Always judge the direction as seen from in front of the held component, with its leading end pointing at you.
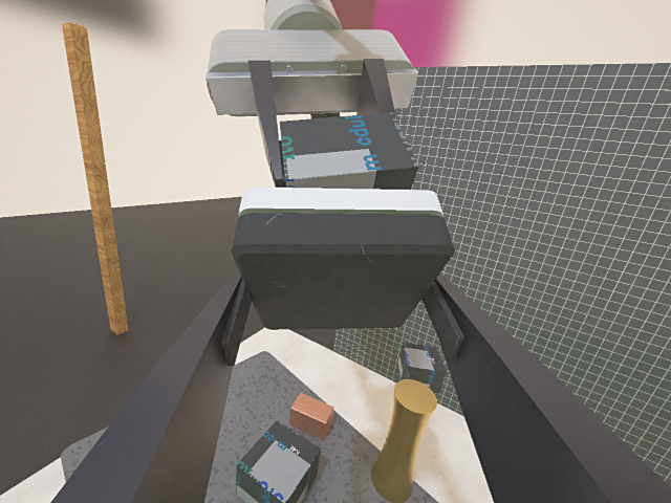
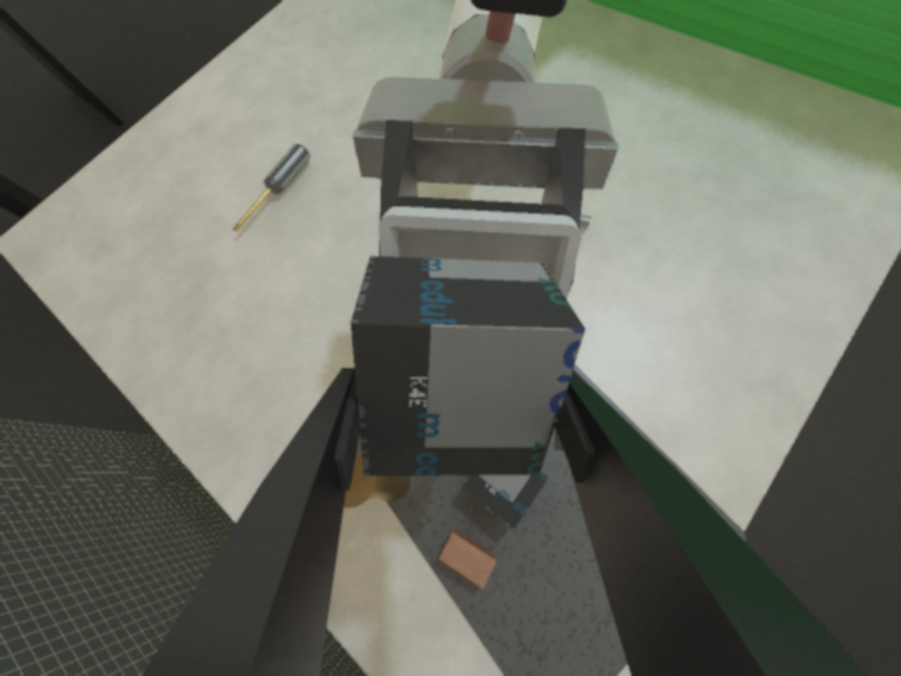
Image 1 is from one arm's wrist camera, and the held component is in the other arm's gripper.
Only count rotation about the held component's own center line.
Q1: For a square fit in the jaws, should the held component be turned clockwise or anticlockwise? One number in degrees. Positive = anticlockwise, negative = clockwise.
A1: -2.3
